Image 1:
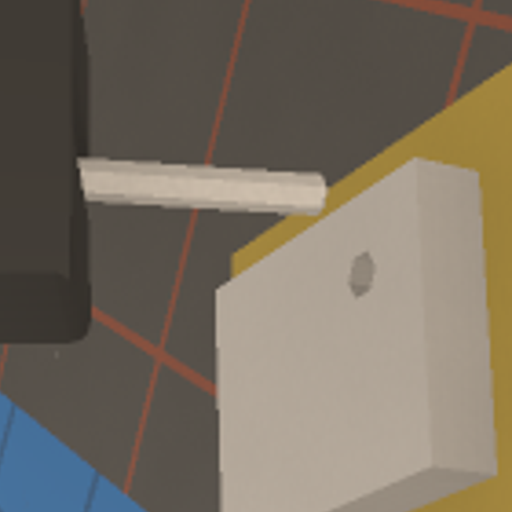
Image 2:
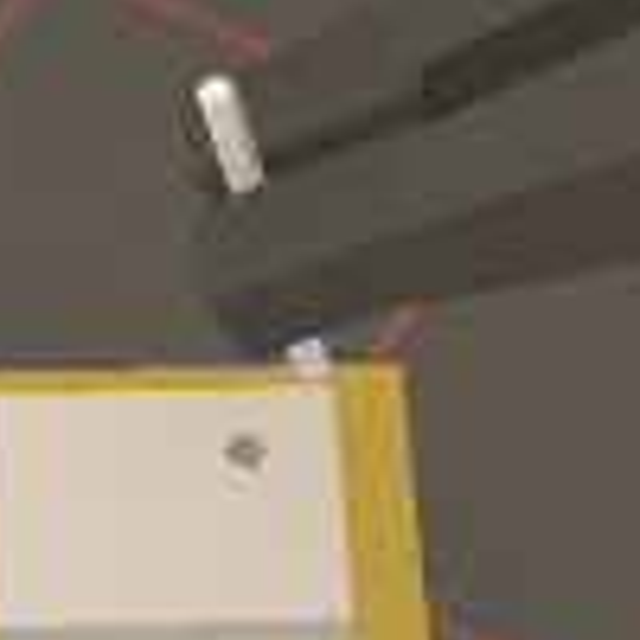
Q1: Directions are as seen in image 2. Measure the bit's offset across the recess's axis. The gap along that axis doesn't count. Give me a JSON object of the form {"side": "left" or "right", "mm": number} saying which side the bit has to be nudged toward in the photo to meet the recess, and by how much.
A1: {"side": "left", "mm": 5}
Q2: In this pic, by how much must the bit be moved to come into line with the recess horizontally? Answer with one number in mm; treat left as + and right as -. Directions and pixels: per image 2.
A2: +5 mm
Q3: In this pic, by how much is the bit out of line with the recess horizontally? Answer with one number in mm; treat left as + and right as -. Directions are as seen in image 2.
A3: -5 mm
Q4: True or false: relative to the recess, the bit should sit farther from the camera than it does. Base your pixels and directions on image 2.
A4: False
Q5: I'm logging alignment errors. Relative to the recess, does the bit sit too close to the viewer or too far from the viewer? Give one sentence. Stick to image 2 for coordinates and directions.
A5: It sits too far from the viewer.
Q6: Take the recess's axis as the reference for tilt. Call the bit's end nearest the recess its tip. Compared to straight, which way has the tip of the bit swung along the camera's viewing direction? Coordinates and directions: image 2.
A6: Away from the camera
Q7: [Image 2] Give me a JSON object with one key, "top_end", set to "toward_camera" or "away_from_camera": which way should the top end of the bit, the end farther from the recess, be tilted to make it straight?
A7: {"top_end": "away_from_camera"}
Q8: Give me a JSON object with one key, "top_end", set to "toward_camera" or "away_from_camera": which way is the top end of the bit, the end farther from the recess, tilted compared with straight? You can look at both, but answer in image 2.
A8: {"top_end": "toward_camera"}
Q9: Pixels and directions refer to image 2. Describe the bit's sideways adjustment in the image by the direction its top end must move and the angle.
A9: Right, 14°
